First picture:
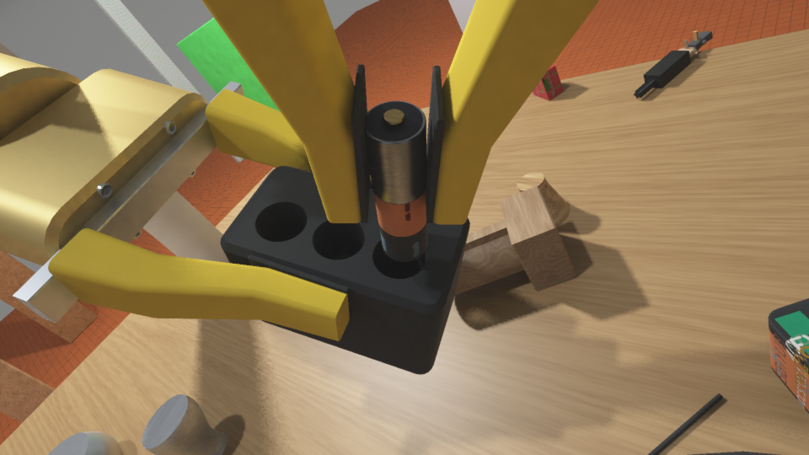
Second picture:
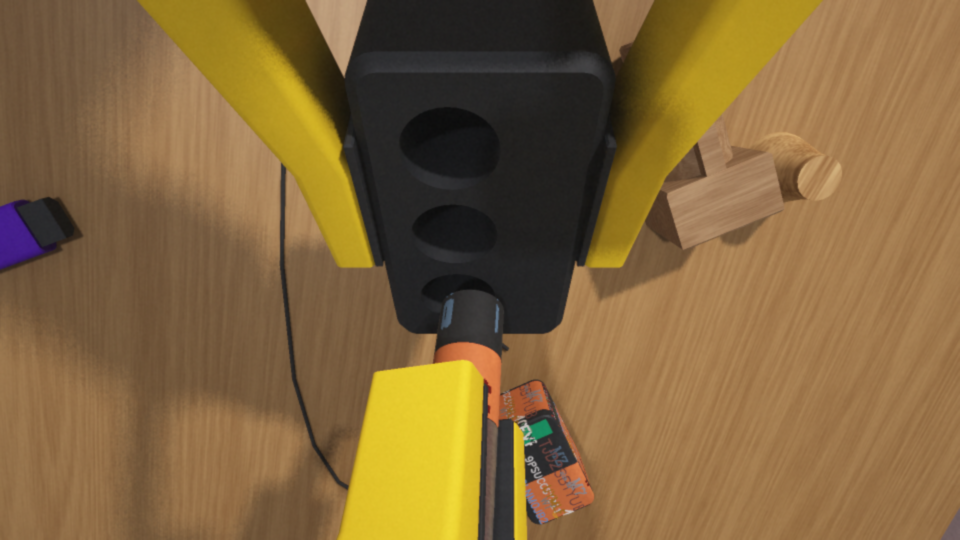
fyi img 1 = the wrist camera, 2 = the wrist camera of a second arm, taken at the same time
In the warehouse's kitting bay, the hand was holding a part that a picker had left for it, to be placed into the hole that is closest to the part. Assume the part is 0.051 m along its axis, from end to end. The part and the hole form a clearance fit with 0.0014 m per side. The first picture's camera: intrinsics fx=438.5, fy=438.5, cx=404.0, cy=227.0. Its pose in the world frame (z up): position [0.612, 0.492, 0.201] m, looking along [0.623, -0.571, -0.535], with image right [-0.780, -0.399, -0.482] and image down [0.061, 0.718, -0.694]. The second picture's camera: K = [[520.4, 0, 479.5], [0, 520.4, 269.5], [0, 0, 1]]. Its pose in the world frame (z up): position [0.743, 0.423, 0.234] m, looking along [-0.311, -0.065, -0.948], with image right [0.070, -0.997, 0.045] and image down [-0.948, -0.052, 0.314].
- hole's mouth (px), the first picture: (399, 255)
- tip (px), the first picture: (405, 243)
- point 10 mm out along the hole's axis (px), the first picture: (399, 236)
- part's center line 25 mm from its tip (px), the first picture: (400, 192)
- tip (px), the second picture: (472, 308)
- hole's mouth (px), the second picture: (457, 297)
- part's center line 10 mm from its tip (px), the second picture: (468, 345)
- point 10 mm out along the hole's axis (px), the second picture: (456, 334)
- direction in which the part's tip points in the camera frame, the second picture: [0.07, -0.75, 0.66]
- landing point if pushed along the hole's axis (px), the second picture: (472, 298)
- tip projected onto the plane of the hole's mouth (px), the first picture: (404, 248)

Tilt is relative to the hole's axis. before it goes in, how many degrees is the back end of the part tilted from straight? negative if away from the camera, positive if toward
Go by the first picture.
+3°

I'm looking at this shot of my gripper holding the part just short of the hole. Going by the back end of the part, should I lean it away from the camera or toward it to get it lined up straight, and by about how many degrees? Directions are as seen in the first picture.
Away from the camera, 3°

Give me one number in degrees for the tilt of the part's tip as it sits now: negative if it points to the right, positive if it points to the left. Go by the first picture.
-4°

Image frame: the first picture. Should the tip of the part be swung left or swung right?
It should be swung left.

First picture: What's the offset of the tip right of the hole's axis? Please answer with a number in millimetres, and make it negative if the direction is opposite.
1.6

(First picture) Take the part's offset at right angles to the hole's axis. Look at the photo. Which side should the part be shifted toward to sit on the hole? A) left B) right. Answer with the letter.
A

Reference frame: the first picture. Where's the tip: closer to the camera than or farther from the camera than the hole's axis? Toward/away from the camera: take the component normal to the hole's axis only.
farther
